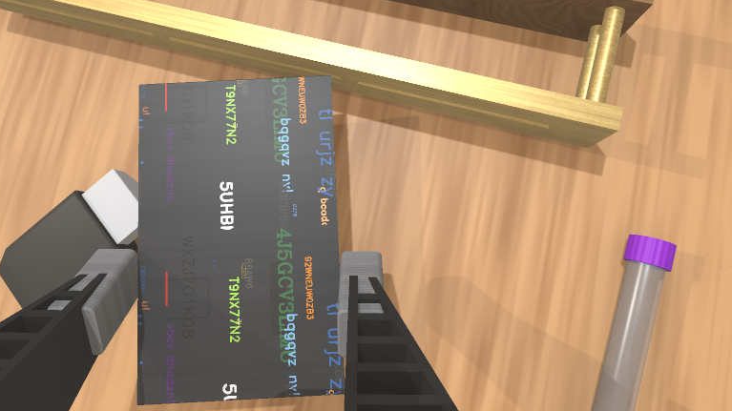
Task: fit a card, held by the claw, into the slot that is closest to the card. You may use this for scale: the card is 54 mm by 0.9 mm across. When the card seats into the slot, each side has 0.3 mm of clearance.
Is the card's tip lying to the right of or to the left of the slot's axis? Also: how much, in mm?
Left, 2.4 mm

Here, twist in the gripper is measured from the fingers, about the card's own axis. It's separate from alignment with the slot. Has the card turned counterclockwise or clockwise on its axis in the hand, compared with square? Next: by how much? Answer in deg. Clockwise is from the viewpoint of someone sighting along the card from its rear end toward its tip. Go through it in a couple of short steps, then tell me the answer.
Across its tip, its midline runs from (144, 84) to (326, 75)
Square in the fingers, that would run from (144, 84) to (326, 75)
So it's rolled about 0°
=> 0°

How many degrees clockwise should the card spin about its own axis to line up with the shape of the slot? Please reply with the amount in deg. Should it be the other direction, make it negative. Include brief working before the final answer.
Across its tip, its midline runs from (144, 84) to (326, 75)
Matched to the slot, that would run from (148, 87) to (325, 72)
So it's rolled about 6° clockwise
=> -6

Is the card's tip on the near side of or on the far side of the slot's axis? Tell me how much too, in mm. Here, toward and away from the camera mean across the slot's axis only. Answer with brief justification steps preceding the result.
Tip at (235, 80), slot at (251, 57)
Gap along the axis ≈ 9.7 mm
Pushed straight in, it lands at (245, 48)
Its miss has a component of 6.6 px to the near side
Scale that way ≈ 0.94 px/mm
Offset = 6.6 / 0.94 = 7.0 mm
=> Near side, 7.0 mm

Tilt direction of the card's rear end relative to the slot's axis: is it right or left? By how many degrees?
Right, 17°

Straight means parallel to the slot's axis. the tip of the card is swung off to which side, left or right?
left

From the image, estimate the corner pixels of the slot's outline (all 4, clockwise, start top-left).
(169, 37), (335, 76), (336, 78), (171, 39)

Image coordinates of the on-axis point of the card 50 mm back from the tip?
(238, 259)

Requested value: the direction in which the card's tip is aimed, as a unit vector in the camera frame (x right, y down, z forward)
[-0.05, -0.99, 0.13]

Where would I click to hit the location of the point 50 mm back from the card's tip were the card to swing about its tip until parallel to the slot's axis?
(180, 252)

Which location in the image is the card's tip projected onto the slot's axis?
(242, 87)
